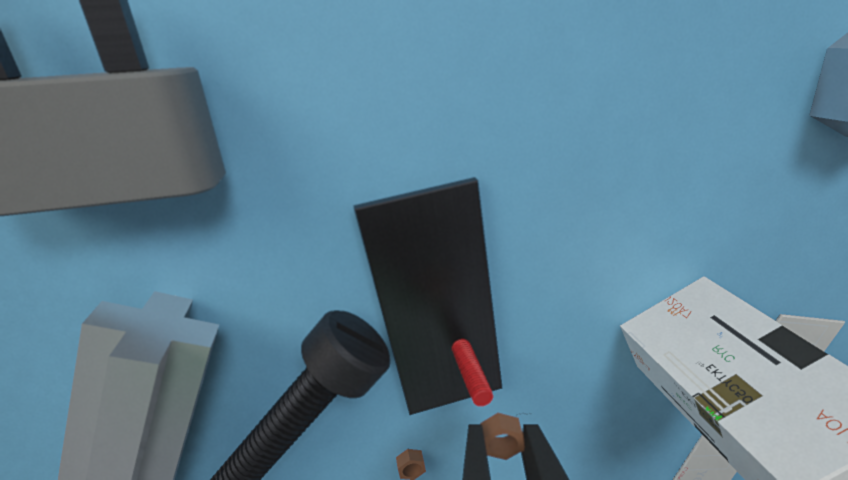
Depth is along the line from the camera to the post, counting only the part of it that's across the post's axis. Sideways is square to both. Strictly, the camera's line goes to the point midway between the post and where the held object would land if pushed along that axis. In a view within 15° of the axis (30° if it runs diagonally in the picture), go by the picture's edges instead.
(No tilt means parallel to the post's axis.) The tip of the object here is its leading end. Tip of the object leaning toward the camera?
No
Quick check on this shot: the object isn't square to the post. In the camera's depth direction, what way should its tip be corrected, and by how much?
Toward the camera, 4°
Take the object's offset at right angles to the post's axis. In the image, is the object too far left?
No
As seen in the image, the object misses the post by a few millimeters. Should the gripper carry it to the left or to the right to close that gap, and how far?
To the left, 1 mm
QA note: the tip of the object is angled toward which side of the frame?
Right
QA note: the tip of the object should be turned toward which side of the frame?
Left
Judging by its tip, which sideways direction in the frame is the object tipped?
Right
